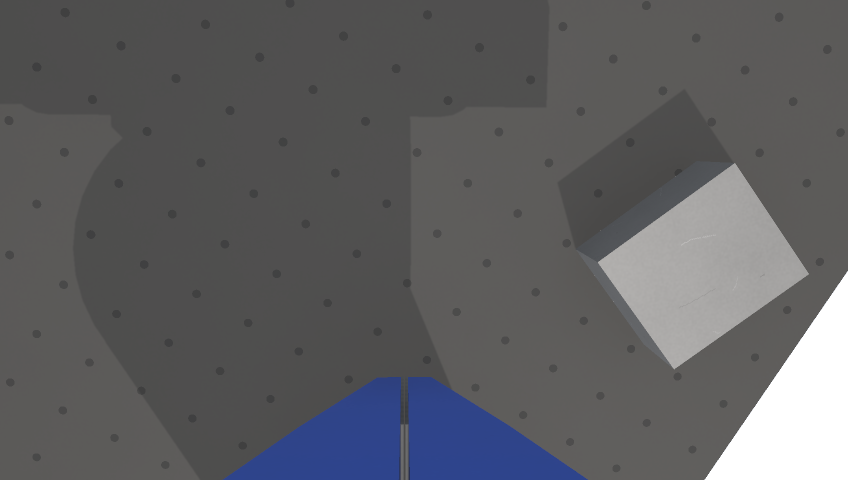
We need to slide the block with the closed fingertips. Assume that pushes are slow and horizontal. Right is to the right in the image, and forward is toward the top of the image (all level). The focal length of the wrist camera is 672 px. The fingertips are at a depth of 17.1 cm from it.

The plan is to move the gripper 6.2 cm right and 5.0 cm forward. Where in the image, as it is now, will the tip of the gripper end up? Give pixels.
(655, 204)

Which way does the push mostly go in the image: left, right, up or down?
right

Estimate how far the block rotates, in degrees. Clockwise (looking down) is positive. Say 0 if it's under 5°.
46

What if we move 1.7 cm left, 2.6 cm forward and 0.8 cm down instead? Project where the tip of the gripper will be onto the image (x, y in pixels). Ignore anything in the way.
(336, 295)

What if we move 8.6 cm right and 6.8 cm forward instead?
(754, 132)
